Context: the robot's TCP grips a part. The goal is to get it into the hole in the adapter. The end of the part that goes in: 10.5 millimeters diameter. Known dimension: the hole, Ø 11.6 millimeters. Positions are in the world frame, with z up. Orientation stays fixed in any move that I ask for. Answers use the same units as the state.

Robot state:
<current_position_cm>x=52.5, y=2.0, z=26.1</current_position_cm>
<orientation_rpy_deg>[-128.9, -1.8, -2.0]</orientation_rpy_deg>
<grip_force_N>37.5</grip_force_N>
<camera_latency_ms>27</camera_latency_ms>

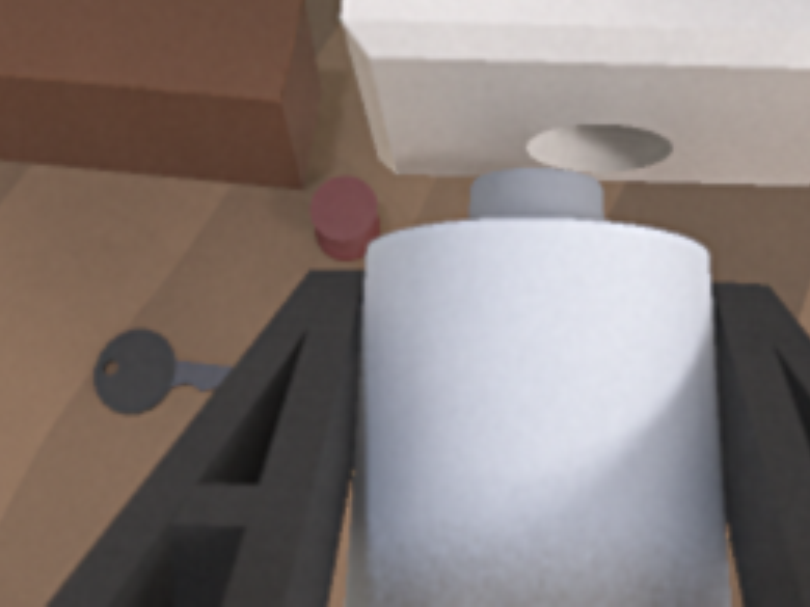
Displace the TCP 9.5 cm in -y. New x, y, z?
x=52.5, y=-7.5, z=26.1
